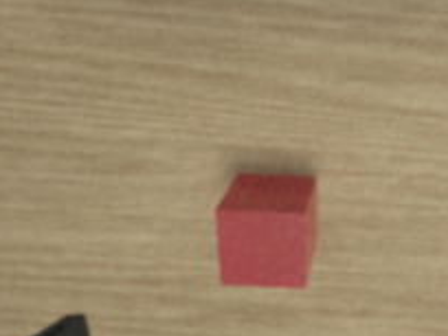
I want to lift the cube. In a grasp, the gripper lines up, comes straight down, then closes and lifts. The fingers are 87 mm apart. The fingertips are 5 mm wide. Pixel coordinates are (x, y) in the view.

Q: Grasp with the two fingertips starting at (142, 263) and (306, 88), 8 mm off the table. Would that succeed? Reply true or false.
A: false
